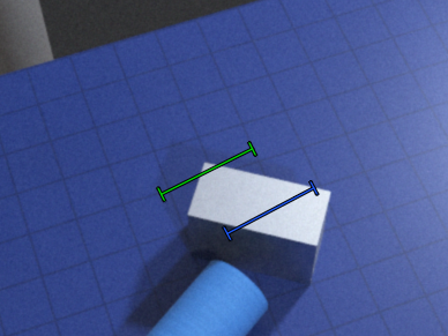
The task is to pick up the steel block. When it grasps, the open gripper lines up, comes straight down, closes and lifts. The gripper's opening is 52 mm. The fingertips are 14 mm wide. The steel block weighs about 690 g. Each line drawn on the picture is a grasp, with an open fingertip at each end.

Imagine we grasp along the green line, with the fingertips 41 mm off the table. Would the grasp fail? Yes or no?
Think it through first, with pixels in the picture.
Open fingertips: (161, 194) and (252, 148)
Way in: clear.
The fingers overlap it by 6 mm from their tips.
They meet a corner or a slope.
That's too steep for friction to hold.
Answer: Yes
